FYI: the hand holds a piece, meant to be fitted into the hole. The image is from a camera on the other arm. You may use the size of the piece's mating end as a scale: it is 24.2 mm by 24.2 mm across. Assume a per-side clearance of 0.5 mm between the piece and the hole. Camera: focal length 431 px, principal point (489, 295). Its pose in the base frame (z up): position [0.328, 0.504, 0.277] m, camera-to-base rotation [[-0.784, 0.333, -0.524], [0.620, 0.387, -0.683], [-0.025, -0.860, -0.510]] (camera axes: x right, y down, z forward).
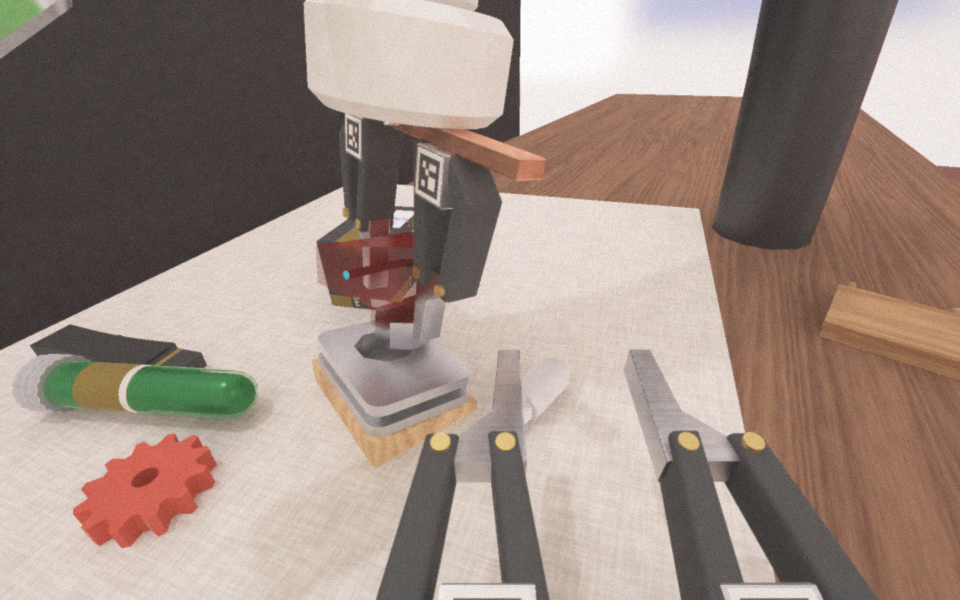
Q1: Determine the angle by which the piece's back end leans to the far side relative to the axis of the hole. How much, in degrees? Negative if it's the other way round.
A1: 4.5

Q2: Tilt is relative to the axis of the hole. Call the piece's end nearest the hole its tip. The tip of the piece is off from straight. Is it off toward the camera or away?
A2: toward

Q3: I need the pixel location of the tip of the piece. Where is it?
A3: (403, 337)

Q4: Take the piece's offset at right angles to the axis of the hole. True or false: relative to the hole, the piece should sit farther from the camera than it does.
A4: False

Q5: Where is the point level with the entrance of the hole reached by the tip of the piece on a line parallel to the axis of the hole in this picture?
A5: (403, 342)

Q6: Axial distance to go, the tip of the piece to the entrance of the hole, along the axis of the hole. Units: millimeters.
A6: 2.7 mm

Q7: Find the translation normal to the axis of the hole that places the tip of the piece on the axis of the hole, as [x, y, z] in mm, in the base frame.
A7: [7.8, -2.2, 1.4]

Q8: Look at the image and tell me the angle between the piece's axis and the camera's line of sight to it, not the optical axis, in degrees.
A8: 63.8

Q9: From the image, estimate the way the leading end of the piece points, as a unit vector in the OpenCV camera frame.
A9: [-0.08, 0.94, 0.34]

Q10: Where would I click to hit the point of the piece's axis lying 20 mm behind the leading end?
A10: (404, 297)

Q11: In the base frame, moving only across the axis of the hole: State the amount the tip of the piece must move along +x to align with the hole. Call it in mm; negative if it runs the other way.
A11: 7.8

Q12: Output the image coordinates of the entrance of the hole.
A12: (385, 344)

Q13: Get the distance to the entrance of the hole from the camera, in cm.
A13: 20.3 cm

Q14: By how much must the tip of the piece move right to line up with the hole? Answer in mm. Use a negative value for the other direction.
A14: -8.0

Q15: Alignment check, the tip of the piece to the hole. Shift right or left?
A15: Left

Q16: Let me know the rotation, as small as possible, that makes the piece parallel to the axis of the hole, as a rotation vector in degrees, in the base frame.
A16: [-4, 1, -1]

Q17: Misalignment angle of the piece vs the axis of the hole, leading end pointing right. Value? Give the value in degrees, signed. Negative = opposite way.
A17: 1.0

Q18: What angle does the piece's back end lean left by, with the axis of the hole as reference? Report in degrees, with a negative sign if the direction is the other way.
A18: 1.0
